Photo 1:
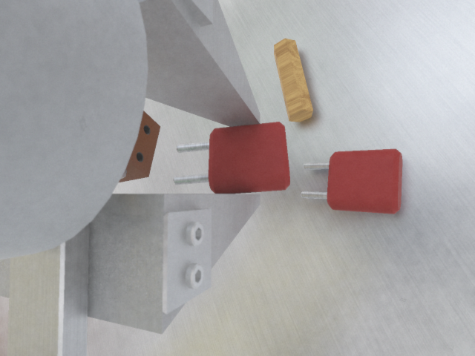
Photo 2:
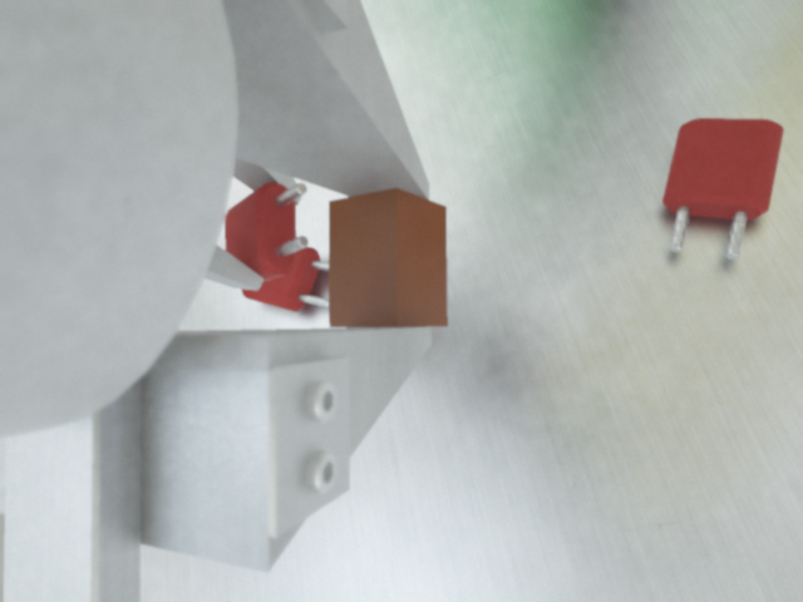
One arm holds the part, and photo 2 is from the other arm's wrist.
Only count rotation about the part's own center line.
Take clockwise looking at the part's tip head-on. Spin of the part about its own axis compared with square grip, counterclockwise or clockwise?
counterclockwise
